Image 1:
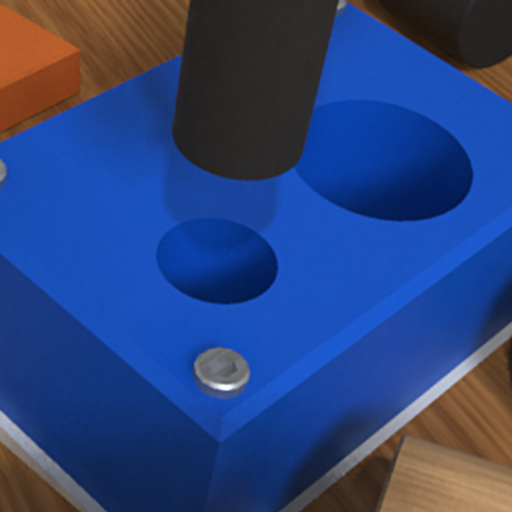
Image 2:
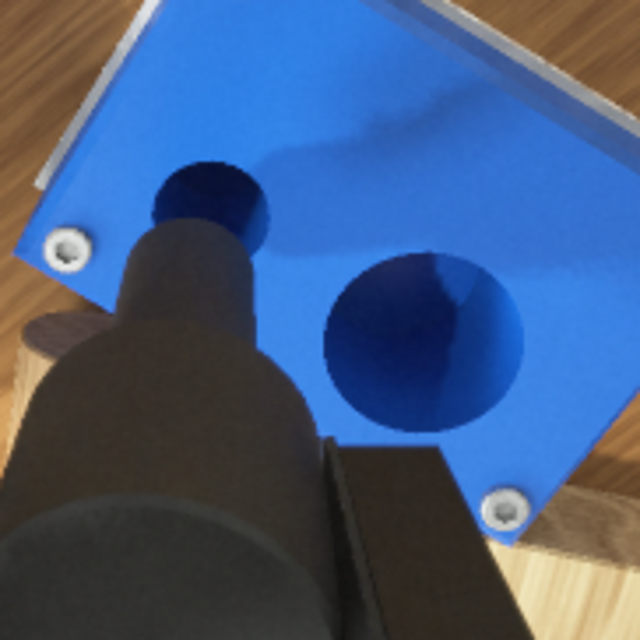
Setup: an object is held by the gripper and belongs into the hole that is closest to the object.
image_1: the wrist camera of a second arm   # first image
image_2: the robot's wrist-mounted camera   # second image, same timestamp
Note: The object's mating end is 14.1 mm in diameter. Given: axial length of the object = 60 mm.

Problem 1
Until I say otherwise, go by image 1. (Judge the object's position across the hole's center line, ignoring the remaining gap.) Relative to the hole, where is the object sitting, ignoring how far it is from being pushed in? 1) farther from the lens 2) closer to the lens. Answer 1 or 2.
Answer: 2
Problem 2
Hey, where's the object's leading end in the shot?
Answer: (238,136)
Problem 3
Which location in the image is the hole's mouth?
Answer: (217,259)
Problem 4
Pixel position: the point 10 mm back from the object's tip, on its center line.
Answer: (252,58)
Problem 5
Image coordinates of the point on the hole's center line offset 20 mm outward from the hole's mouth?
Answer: (243,126)
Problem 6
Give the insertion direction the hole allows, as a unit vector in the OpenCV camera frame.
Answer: [-0.11, 0.68, 0.72]
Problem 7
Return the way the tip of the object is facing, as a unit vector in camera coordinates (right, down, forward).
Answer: [-0.11, 0.68, 0.72]
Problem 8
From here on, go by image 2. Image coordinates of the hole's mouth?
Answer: (210,217)
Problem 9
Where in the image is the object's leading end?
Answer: (189,279)
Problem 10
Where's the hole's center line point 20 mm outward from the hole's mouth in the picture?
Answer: (205,281)
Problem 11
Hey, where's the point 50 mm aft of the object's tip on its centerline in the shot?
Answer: (155,572)
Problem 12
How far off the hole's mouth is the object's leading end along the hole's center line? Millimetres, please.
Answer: 19.9 mm
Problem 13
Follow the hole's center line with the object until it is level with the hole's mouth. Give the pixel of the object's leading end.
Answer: (196,215)
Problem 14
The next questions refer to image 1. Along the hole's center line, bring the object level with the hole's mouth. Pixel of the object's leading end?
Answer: (212,269)
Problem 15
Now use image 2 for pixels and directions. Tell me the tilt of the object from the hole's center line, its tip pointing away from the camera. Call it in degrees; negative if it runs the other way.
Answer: 0
